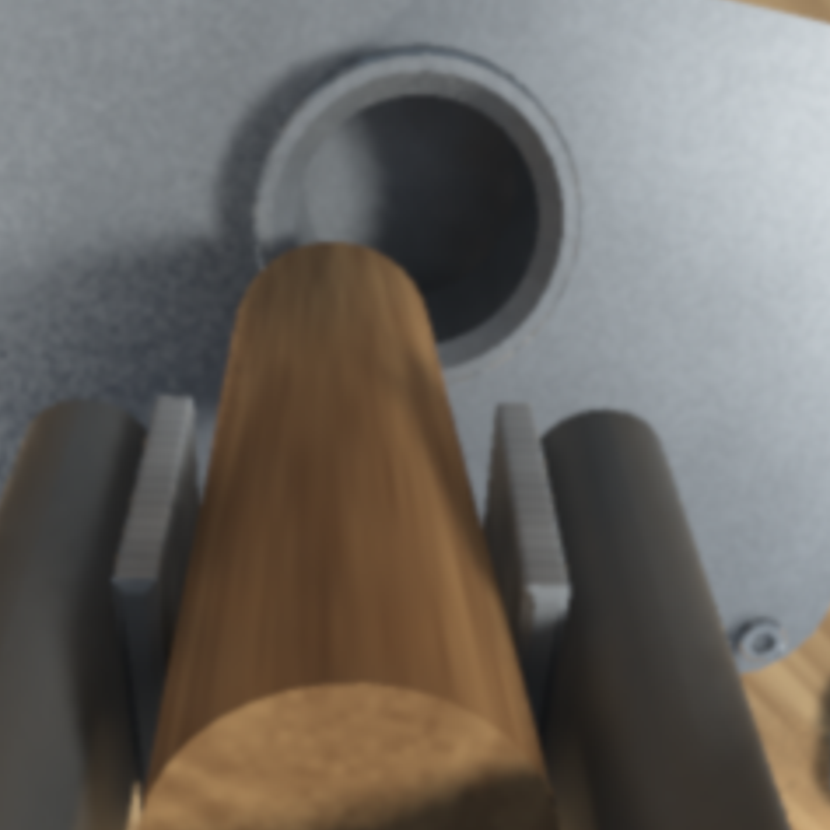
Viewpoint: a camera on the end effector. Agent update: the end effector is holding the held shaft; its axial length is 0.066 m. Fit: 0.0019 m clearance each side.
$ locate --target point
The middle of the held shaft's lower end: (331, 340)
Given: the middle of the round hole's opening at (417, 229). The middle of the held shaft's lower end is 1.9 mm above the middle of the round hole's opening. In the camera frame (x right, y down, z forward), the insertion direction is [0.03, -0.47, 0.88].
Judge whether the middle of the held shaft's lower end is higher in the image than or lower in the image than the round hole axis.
Lower
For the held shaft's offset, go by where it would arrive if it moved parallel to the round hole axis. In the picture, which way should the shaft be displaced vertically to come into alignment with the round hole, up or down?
Up
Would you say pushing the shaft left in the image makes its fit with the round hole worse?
Yes
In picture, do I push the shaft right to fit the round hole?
Yes
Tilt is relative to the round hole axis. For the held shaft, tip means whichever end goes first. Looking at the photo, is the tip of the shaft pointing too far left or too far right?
It's pointing too far left.
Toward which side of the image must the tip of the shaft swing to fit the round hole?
Right
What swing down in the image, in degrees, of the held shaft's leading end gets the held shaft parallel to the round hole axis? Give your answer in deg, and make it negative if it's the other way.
+2
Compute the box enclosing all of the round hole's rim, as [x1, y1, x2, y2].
[294, 96, 540, 351]
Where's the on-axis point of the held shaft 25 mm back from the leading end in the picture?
(335, 454)
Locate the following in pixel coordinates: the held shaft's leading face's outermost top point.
(331, 241)
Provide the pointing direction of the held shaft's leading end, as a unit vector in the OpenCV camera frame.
[-0.01, -0.50, 0.86]
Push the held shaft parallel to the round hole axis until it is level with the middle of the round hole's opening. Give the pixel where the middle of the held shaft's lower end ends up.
(332, 334)
